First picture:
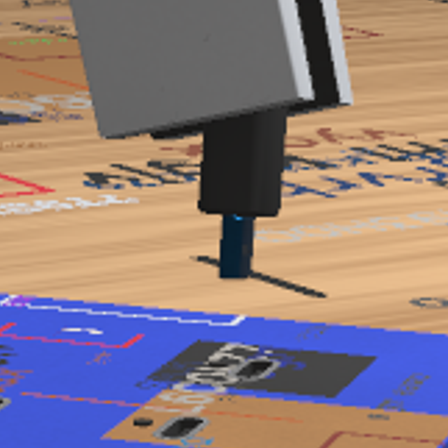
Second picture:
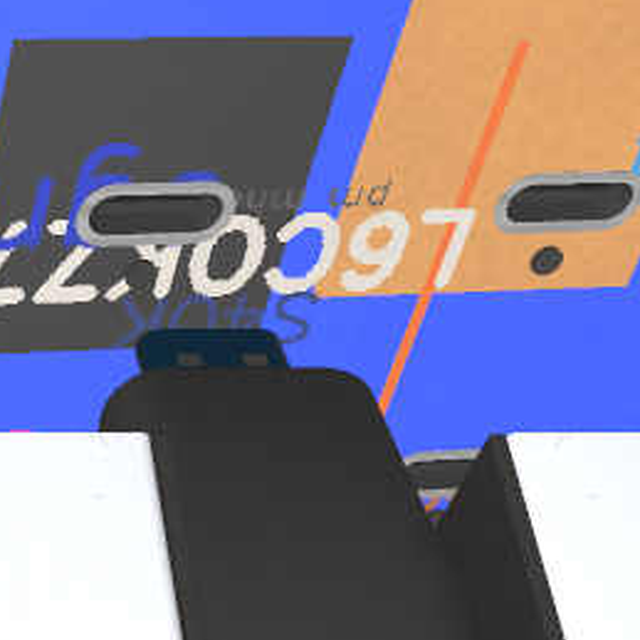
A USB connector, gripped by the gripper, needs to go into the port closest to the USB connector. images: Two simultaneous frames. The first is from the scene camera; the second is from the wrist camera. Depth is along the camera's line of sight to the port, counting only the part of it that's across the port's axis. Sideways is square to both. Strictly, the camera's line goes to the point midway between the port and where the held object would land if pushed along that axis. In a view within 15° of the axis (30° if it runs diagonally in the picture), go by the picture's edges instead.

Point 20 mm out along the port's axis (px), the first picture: (259, 190)
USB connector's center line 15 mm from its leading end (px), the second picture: (265, 511)
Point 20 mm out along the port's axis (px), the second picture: (287, 413)
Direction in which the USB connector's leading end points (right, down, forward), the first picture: [-0.08, 0.99, 0.12]
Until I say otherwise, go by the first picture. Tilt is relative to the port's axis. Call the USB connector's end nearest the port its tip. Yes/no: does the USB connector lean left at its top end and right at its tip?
no
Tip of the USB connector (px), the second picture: (206, 344)
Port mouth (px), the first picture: (254, 369)
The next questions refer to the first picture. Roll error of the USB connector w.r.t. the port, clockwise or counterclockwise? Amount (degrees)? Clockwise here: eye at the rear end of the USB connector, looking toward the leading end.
4 degrees counterclockwise
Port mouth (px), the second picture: (155, 214)
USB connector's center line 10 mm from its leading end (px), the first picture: (241, 187)
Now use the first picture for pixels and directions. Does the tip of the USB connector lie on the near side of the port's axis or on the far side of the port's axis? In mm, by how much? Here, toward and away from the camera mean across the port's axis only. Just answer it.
1 mm to the far side
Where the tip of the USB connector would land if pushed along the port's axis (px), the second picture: (146, 250)
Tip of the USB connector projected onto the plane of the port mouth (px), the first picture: (231, 367)
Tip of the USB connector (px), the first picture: (234, 278)
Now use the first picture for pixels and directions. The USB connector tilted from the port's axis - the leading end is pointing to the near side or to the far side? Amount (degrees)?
9 degrees to the near side
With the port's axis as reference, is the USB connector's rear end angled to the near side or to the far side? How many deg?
9 degrees to the far side
